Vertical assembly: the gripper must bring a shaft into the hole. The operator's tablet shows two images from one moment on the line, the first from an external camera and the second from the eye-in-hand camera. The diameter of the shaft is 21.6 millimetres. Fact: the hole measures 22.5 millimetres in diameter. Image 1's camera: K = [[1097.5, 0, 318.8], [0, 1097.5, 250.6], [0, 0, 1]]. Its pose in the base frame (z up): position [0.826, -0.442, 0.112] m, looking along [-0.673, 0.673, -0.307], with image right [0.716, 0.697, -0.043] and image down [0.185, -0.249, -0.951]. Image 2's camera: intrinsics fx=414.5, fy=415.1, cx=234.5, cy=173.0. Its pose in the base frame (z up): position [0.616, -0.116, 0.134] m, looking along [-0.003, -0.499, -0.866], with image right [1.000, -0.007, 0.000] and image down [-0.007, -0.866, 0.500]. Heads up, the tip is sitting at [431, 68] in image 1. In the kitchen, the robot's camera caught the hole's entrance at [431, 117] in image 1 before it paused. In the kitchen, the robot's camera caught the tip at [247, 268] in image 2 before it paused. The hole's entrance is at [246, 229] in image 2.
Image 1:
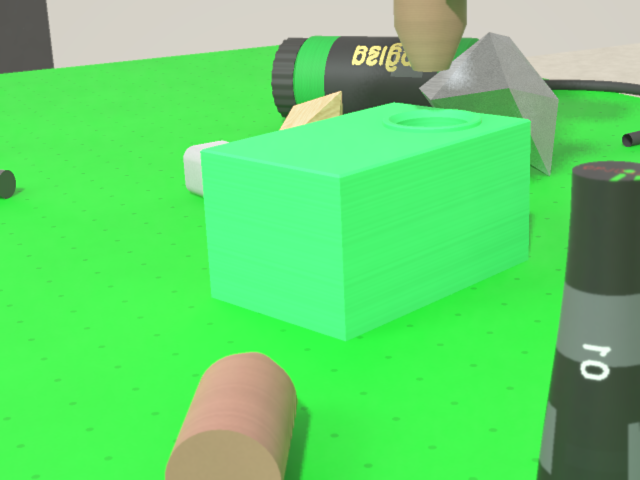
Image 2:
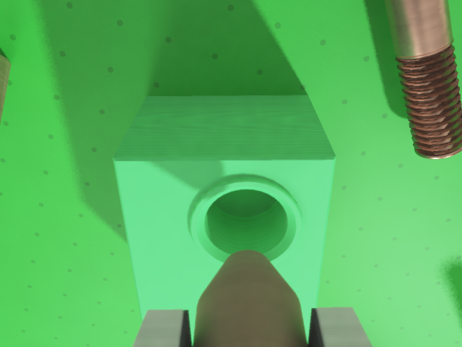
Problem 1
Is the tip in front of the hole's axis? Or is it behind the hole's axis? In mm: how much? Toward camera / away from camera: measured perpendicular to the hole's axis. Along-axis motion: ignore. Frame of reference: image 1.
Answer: 0 mm

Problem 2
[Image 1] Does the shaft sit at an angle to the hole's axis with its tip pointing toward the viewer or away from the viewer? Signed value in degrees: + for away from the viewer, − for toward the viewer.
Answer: 0

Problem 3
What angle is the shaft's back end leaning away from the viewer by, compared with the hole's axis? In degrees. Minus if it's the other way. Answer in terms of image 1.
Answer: 0

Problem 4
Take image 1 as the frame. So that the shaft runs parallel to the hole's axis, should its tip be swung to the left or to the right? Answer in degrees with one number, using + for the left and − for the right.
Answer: 0
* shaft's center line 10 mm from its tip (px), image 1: [430, 35]
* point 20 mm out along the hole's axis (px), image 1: [431, 51]
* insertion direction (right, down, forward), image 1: [0.04, 0.95, 0.31]
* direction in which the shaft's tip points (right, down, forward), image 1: [0.05, 0.95, 0.31]
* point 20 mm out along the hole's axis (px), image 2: [248, 284]
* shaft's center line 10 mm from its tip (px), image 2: [248, 300]
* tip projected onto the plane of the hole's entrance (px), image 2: [245, 228]
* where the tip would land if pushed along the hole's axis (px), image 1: [431, 117]
